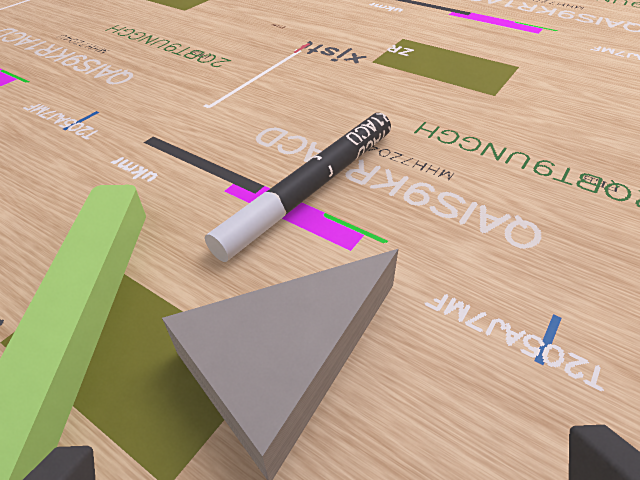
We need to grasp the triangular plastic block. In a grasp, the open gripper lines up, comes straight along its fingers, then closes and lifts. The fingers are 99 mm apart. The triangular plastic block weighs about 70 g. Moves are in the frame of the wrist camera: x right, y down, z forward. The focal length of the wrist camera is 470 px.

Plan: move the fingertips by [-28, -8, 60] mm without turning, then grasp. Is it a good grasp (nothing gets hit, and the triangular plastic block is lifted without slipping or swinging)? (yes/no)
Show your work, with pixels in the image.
Open fingertips: [97, 368] and [391, 357]
Their height above the table: 29 mm
Way in: clear.
The fingers overlap it by 2 mm from their tips.
They meet a corner or a slope.
That's too steep for friction to hold.
Answer: no
